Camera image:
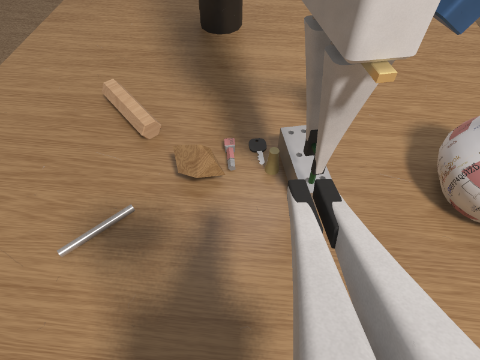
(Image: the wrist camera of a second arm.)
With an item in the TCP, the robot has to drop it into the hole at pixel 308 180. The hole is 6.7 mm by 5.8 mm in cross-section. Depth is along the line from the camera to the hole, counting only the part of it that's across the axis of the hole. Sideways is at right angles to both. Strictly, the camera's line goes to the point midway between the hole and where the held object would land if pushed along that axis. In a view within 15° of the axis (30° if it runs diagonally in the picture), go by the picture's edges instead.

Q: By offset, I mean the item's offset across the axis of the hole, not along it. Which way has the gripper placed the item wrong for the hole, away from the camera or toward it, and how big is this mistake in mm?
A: Toward the camera, 10.1 mm.

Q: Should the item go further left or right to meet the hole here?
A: left
